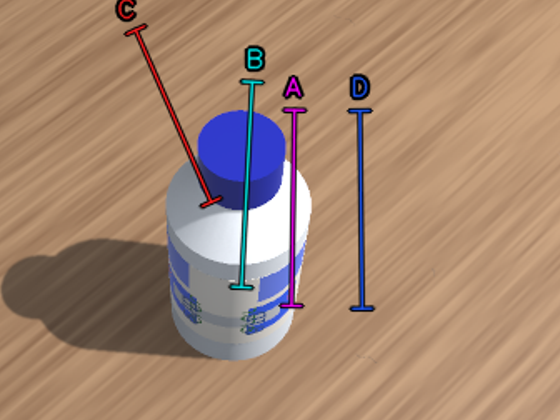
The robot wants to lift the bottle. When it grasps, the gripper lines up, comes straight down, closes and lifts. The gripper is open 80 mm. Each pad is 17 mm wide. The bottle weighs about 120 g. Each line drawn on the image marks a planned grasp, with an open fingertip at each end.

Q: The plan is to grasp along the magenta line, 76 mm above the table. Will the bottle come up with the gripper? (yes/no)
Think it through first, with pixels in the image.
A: Open fingertips: [291, 305] and [294, 110]
Way in: clear.
The fingers overlap it by 28 mm from their tips.
They meet a corner or a slope.
That's too steep for friction to hold.
Answer: no
